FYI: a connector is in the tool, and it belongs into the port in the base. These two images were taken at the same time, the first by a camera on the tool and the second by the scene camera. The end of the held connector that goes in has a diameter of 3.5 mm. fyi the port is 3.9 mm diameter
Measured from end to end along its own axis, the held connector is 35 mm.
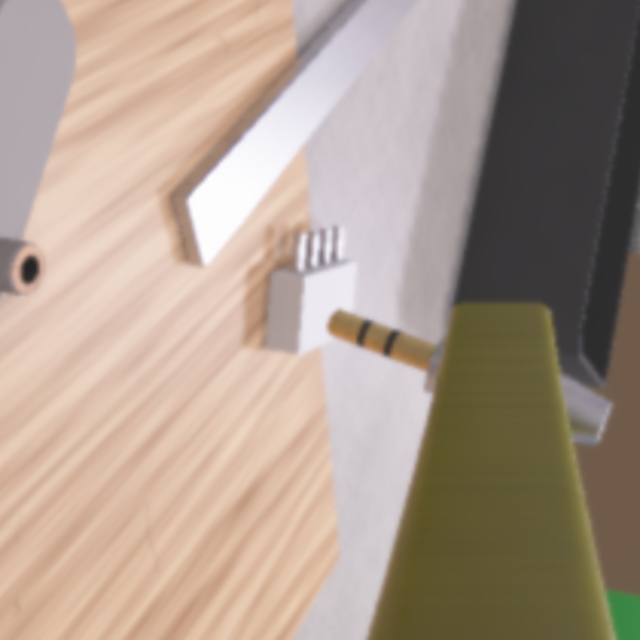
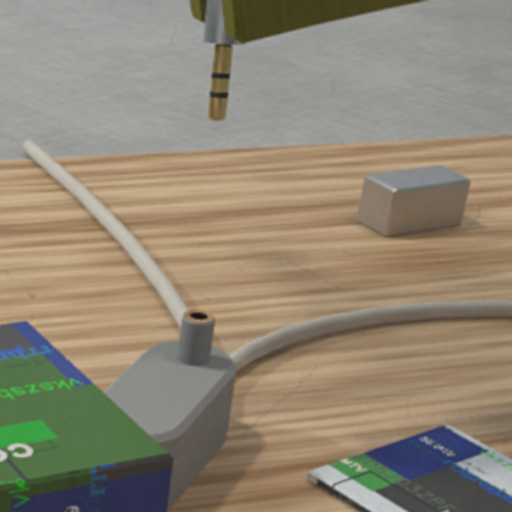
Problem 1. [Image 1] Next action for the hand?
Tilt the connector's back end 11 deg up in the image and 3 deg closer to the camera, pivoting on its tip. Move the connector 2 mm closer to the camera. Then guide it straight in.
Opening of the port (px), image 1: [29, 269]
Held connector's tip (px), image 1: [331, 320]
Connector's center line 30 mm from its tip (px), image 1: [565, 409]
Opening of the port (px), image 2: [198, 316]
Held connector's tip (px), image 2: [216, 120]
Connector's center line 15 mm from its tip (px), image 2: [224, 37]
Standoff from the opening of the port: 40 mm
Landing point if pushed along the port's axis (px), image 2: [191, 314]
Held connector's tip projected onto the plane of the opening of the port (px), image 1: [37, 272]
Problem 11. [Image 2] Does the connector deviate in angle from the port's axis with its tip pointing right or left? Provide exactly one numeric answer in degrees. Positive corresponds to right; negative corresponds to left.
2
